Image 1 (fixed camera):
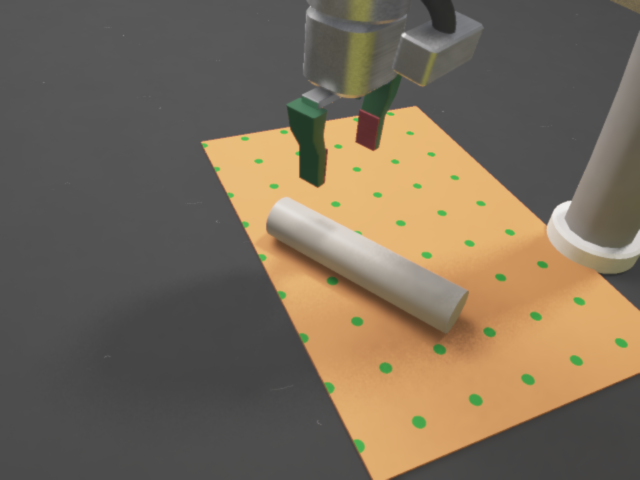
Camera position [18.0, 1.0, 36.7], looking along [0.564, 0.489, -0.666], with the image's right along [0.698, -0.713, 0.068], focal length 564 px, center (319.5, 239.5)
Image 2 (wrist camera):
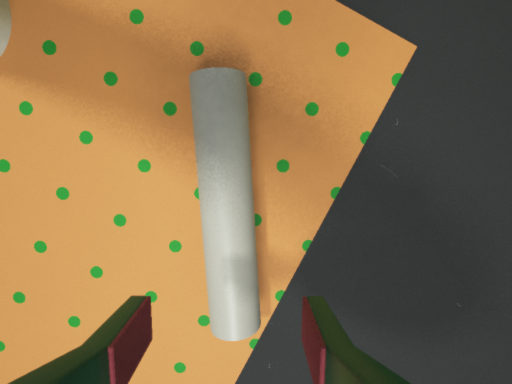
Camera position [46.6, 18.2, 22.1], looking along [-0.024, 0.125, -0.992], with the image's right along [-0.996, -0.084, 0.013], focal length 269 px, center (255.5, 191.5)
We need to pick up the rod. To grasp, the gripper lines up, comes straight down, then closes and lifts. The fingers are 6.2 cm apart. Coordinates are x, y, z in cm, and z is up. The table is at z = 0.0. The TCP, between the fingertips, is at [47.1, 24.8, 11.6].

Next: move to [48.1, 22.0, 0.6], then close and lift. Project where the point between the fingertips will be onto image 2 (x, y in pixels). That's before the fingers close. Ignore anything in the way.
[230, 204]

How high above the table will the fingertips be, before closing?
0.6 cm

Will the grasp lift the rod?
Yes
